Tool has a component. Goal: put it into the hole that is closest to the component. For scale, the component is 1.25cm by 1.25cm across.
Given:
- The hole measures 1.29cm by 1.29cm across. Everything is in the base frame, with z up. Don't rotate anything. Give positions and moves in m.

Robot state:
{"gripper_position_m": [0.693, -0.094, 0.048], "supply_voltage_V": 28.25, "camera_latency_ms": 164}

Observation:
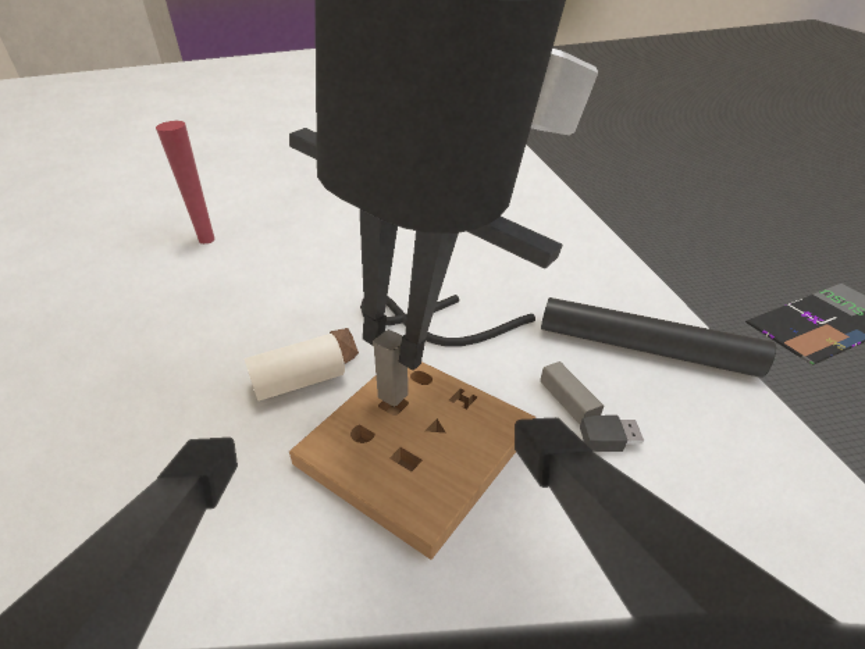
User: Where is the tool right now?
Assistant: [0.693, -0.094, 0.048]
